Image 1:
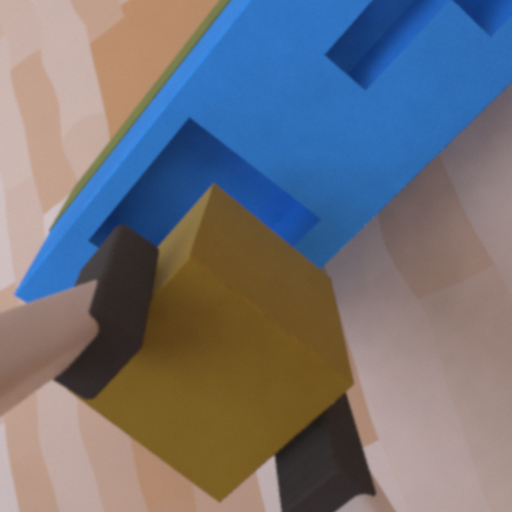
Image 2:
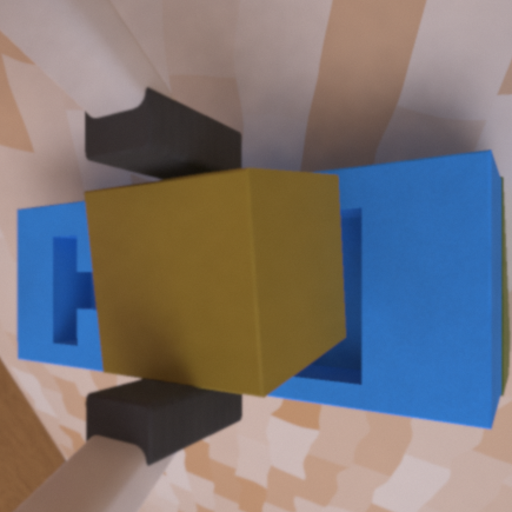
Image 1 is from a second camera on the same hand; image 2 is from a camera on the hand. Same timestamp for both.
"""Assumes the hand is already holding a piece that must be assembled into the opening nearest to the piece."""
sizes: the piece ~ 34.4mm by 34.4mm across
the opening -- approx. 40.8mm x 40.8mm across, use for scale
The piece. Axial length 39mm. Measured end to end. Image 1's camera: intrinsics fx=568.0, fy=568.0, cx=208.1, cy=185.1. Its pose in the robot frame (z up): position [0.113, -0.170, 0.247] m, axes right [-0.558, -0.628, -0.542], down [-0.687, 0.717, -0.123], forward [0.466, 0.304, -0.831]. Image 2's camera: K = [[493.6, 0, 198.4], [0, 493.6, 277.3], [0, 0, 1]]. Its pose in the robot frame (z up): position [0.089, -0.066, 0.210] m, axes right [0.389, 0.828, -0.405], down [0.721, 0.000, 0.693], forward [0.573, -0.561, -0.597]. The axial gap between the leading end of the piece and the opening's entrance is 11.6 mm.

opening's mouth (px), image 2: x=280, y=294
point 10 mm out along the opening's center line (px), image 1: x=202, y=250
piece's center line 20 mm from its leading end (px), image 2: x=224, y=270
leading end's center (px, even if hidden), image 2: x=269, y=259
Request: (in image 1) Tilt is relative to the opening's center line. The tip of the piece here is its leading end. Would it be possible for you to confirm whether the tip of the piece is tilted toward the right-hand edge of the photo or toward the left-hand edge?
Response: It is tilted toward the right-hand edge.
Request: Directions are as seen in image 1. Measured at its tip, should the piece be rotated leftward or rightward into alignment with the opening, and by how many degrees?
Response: Leftward, 5.7°
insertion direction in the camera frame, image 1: [0.01, -0.38, 0.92]
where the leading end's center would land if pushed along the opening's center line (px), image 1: x=223, y=257
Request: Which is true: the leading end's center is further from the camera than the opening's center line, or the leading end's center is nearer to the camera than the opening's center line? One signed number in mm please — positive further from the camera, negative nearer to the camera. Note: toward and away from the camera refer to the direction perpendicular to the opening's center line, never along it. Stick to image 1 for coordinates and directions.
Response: 8
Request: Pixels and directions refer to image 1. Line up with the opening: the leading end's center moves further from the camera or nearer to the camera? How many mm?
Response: nearer, 8 mm
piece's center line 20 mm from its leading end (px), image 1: x=216, y=327
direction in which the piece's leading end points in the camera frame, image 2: [0.57, -0.14, 0.81]
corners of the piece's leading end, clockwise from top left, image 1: x=214, y=184, x=328, y=277, x=233, y=370, x=125, y=286
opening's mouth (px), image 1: x=203, y=230
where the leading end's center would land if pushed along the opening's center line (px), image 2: x=290, y=260
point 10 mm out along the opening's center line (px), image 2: x=262, y=296
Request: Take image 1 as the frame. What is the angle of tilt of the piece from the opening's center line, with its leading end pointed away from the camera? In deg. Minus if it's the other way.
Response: 5.7
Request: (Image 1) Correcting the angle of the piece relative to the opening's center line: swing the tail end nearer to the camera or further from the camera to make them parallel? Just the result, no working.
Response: further
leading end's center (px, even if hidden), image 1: x=224, y=282
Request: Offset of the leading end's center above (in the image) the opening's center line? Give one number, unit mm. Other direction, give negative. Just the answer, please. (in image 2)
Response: 9
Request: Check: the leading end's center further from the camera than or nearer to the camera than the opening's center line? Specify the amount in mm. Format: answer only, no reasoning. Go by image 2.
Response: nearer, 3 mm
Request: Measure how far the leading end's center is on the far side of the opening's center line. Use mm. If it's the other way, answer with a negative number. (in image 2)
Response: -3
